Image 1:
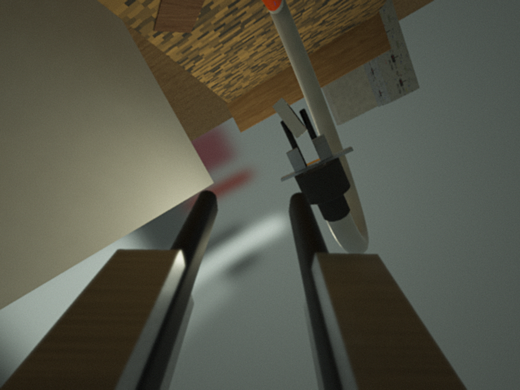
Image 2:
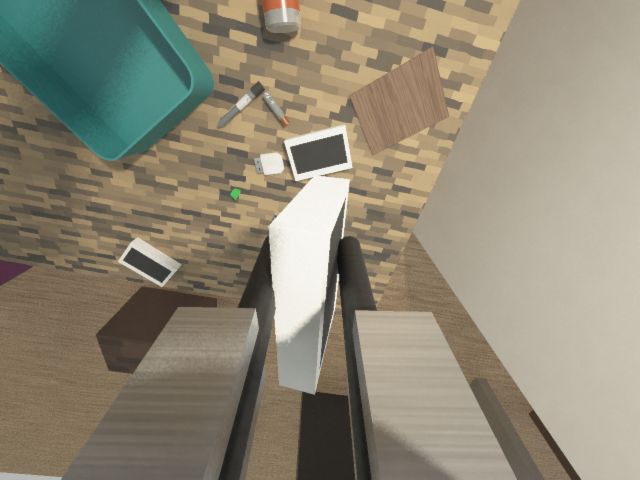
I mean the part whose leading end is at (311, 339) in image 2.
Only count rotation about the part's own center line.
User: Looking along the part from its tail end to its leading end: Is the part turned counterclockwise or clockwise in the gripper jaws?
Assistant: Clockwise
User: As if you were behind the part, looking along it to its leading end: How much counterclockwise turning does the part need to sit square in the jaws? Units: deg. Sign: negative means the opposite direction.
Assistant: 12
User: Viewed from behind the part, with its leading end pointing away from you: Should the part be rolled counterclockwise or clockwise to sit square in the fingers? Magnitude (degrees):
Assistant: Counterclockwise, 12 degrees
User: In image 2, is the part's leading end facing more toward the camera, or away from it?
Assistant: Away
